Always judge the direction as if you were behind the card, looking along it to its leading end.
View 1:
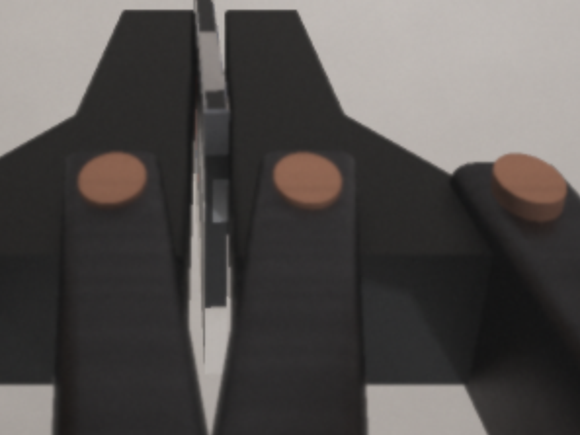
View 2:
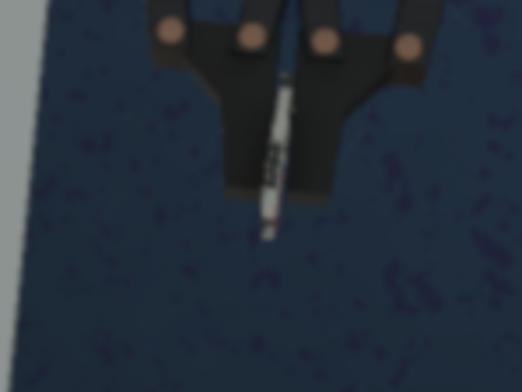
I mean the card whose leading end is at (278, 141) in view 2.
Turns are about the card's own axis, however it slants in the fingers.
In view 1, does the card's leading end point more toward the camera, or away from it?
Away

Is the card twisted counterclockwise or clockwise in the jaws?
Counterclockwise

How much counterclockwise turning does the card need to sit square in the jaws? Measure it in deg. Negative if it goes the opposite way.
-4

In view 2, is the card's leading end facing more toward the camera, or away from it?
Toward
